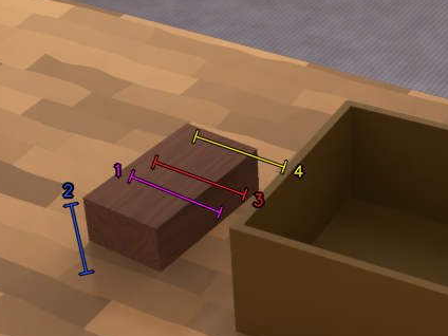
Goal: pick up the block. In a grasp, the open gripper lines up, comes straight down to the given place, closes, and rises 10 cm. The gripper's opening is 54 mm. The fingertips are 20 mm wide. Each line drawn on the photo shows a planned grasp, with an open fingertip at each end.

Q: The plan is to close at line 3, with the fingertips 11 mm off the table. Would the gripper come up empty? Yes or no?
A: No
